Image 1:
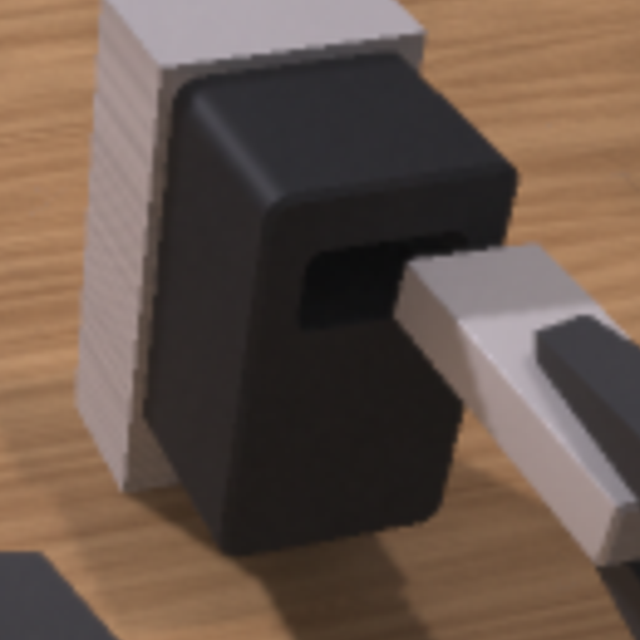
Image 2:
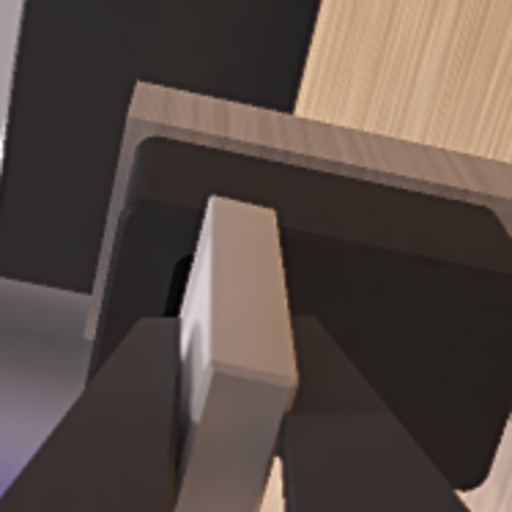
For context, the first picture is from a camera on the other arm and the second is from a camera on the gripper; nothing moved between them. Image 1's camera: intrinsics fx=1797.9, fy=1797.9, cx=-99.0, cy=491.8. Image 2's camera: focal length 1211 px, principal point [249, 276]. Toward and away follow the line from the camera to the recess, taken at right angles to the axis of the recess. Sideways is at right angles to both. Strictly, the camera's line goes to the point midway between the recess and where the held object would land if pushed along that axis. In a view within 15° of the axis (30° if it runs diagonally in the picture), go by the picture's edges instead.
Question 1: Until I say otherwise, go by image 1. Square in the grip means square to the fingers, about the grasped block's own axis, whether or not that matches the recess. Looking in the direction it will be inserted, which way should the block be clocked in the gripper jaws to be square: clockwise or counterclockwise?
Counterclockwise

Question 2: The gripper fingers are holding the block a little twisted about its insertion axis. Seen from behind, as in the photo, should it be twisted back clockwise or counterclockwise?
Counterclockwise

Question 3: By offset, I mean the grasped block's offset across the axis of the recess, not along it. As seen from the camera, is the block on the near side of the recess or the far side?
far

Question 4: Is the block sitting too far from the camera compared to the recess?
Yes

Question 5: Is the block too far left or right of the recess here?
right
